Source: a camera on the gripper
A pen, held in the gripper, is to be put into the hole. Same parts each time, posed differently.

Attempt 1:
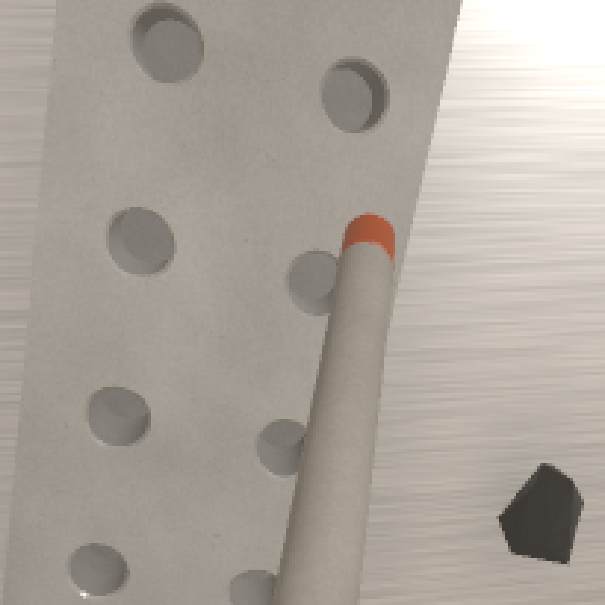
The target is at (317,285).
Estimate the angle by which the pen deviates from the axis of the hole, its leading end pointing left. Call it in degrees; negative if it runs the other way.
-10
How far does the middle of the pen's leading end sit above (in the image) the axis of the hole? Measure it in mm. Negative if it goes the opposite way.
11.0
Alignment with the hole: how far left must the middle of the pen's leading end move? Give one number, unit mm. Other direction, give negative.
8.2
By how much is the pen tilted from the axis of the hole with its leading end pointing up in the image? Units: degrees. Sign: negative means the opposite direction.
18
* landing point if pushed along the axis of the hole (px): (356,226)

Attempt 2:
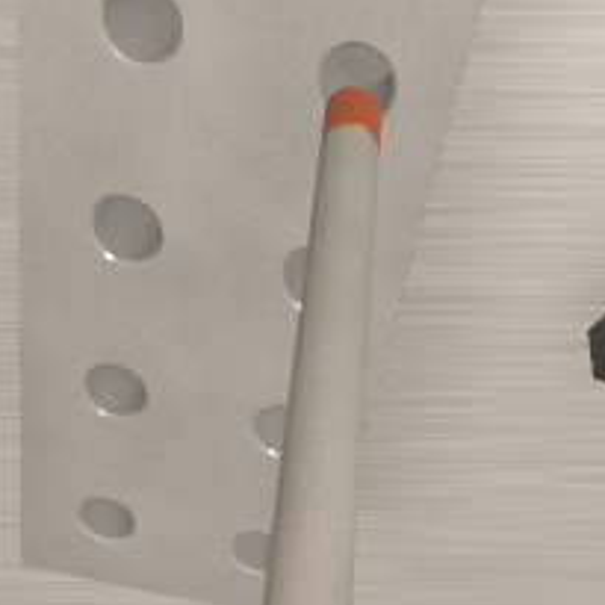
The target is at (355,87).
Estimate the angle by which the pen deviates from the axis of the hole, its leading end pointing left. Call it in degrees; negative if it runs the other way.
4
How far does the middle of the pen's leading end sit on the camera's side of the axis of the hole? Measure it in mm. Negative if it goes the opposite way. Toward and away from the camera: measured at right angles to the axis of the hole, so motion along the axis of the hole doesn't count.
-1.7
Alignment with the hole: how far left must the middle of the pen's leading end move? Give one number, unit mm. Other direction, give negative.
0.5
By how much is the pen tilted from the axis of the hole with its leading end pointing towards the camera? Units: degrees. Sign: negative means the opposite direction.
10
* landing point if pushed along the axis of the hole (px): (356,98)

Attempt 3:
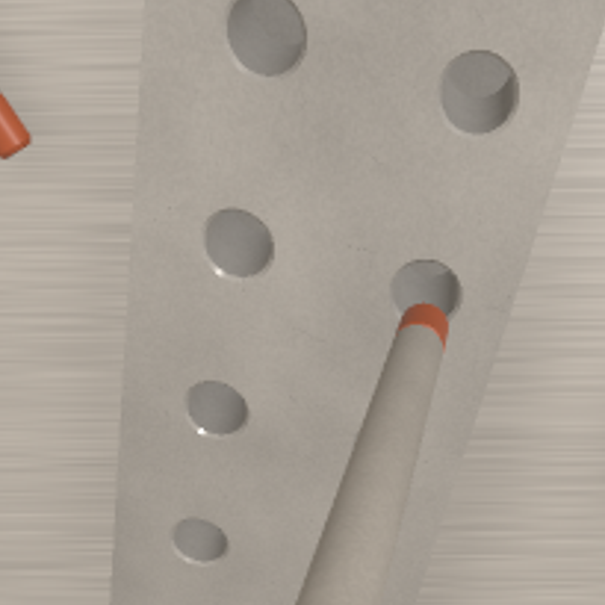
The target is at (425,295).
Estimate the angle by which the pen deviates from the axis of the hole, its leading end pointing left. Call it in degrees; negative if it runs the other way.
-4
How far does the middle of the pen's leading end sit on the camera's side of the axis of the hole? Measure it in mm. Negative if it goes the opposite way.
-5.4
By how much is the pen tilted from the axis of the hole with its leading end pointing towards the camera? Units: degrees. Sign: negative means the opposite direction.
-5
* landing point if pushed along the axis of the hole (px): (425,322)

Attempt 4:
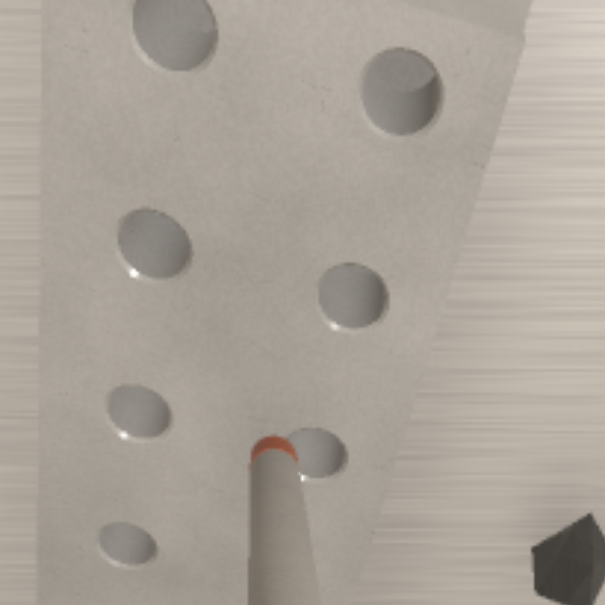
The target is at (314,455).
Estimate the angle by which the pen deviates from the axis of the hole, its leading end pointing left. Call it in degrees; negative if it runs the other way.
5
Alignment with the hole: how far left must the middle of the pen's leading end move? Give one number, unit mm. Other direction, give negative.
-7.8
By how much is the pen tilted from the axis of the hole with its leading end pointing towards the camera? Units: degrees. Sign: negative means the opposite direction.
-23
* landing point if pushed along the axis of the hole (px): (274,452)
